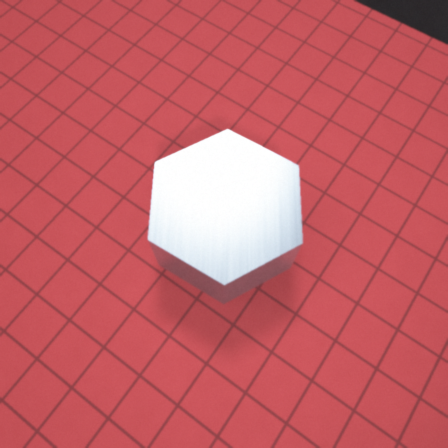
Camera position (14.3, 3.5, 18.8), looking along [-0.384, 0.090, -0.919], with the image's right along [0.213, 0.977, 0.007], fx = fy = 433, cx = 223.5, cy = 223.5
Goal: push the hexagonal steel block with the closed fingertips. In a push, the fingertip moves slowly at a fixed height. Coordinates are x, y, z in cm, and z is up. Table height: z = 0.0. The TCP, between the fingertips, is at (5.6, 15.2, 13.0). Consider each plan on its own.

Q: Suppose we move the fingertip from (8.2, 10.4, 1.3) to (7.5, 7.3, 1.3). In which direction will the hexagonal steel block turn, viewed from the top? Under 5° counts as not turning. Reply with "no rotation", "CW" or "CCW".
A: no rotation

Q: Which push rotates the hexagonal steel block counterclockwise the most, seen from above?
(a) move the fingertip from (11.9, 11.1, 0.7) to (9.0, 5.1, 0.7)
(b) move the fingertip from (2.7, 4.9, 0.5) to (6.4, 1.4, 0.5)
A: (b)

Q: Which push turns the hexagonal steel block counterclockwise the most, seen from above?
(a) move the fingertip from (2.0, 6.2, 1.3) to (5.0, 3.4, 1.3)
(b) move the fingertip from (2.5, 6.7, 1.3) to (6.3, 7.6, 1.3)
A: (a)
